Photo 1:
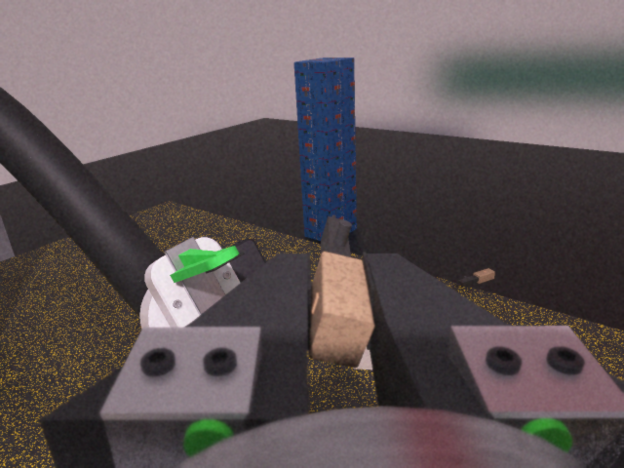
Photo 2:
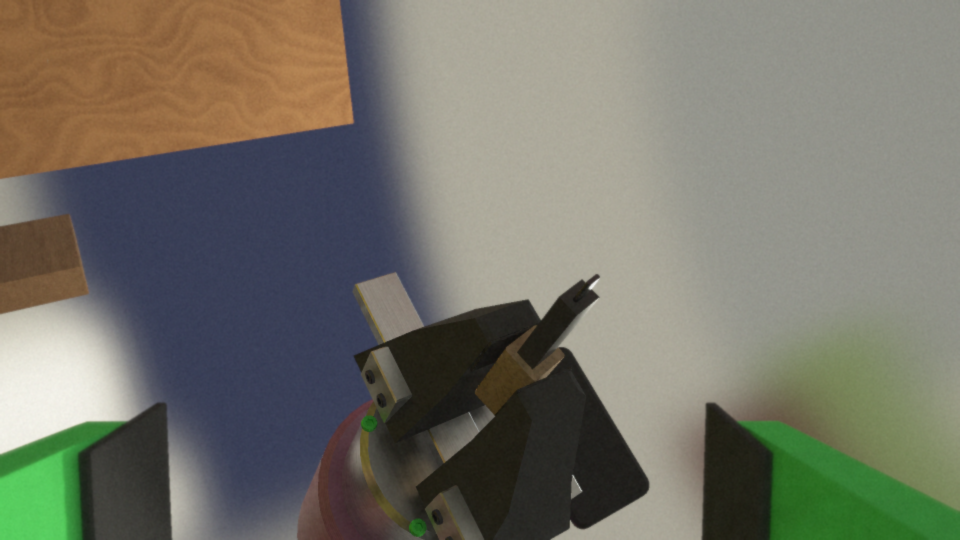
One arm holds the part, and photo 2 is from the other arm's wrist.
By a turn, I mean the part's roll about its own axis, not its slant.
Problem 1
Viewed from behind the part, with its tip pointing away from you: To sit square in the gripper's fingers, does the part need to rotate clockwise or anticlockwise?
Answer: anticlockwise

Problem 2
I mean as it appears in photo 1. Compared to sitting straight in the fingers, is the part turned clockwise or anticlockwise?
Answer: clockwise

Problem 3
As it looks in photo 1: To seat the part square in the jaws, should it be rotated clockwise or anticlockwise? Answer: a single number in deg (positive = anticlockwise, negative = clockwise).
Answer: 15

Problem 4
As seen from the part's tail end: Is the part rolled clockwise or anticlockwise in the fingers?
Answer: clockwise
